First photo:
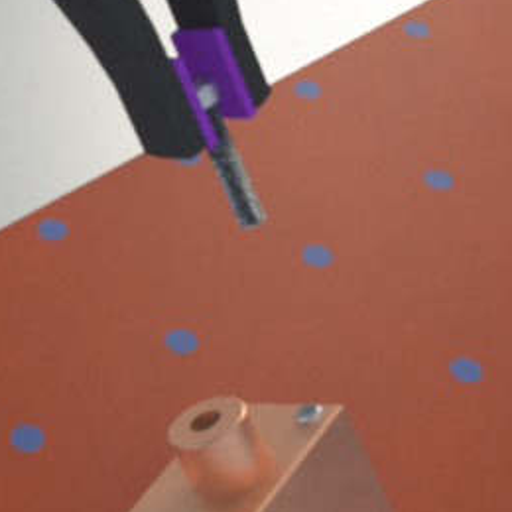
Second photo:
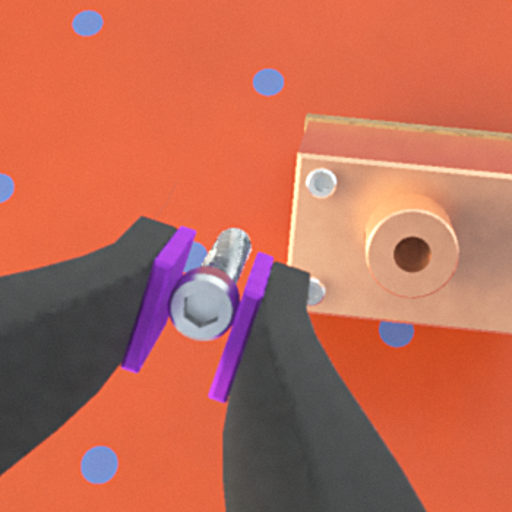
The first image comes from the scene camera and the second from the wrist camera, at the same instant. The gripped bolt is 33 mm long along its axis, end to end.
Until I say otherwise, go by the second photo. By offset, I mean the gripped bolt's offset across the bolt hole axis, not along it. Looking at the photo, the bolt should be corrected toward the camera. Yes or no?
No
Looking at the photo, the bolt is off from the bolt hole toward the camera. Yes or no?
Yes
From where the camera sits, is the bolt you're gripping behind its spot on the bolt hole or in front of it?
In front
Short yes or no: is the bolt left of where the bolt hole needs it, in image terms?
Yes
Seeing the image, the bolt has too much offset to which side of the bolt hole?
The left
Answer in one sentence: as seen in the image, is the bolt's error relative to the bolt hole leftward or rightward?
Its error is leftward.
